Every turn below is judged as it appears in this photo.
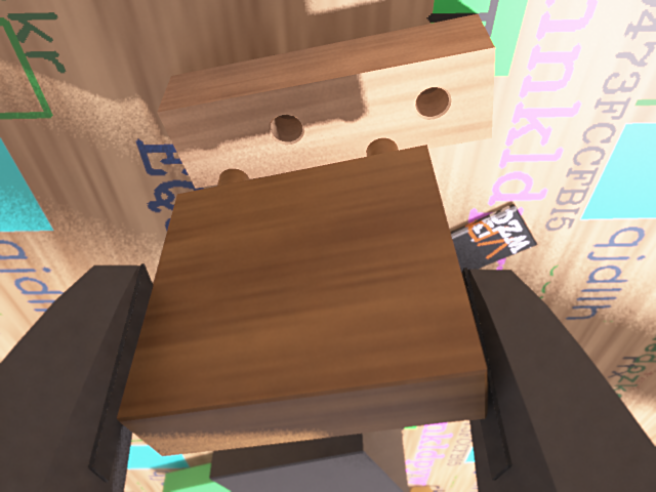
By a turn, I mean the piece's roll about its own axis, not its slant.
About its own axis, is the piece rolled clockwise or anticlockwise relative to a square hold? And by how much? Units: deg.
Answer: 15° anticlockwise
